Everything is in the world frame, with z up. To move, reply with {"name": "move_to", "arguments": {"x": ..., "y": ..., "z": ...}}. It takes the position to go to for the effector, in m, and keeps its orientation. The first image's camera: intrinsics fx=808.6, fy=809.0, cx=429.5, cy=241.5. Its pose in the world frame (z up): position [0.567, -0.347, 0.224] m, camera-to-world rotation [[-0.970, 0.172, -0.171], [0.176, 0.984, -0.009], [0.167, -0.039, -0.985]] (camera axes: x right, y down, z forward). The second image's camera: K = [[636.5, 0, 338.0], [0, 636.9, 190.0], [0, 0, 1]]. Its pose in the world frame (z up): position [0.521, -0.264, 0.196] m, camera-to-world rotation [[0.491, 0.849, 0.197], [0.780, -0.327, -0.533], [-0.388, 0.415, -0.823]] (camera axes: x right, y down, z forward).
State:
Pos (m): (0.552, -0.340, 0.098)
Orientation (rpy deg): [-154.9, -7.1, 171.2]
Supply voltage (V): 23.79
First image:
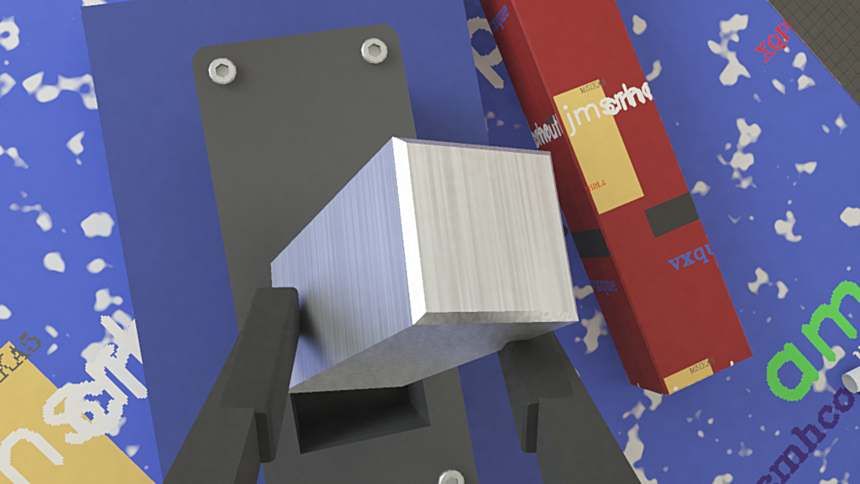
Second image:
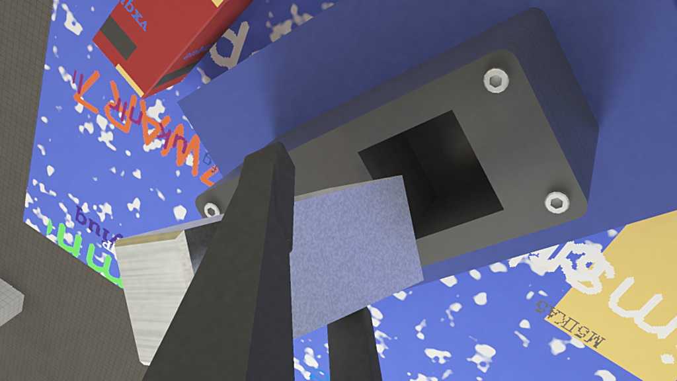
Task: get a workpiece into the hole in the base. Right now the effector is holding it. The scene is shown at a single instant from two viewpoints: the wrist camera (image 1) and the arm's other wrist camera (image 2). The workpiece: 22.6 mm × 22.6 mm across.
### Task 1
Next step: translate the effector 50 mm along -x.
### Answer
{"name": "move_to", "arguments": {"x": 0.502, "y": -0.340, "z": 0.098}}
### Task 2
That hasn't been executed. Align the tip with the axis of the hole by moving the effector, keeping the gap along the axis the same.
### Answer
{"name": "move_to", "arguments": {"x": 0.549, "y": -0.329, "z": 0.098}}
